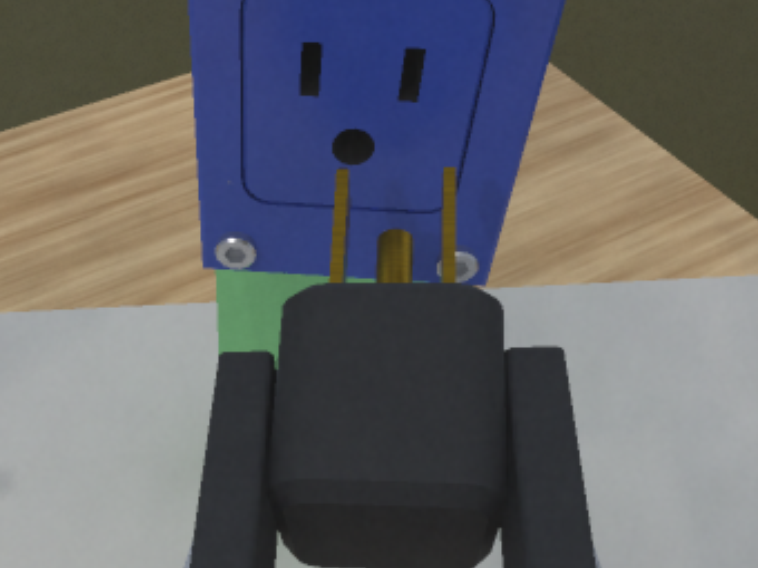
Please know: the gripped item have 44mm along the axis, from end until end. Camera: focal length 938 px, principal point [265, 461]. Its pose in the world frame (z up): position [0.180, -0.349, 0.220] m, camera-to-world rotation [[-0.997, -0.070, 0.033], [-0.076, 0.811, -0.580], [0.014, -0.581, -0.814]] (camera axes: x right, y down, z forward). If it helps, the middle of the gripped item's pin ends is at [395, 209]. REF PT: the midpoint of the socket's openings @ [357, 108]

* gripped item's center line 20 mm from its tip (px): [391, 346]
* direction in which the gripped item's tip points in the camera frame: [0.08, -0.92, 0.38]
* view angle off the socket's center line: 34 deg
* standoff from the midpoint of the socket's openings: 12.2 mm
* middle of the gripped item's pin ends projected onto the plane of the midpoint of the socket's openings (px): [395, 149]
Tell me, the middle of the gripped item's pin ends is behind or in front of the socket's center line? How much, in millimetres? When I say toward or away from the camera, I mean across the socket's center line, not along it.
6.4 mm behind
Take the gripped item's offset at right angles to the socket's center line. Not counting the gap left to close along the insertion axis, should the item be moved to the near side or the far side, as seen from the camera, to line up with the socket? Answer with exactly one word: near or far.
near
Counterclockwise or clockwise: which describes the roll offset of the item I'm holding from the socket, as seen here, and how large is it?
Counterclockwise, 7°.
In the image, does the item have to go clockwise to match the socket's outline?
Yes.
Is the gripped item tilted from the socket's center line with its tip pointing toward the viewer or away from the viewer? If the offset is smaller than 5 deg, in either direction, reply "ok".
toward
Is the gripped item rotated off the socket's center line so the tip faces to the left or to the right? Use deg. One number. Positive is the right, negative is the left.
1
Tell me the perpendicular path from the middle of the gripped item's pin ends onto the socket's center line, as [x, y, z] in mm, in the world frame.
[5.7, 0.0, 5.9]
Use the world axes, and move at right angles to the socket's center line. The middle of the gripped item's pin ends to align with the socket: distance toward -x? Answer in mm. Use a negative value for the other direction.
-5.7
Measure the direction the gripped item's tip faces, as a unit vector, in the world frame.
[0.00, -0.97, 0.23]
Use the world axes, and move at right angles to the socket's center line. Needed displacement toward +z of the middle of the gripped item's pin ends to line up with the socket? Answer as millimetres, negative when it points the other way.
5.9
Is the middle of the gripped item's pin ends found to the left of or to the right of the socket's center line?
right
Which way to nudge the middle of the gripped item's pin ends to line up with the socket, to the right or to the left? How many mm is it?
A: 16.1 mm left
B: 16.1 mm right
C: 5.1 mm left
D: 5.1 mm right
C
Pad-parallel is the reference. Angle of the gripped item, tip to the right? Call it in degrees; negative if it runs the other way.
2
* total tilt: 13 deg
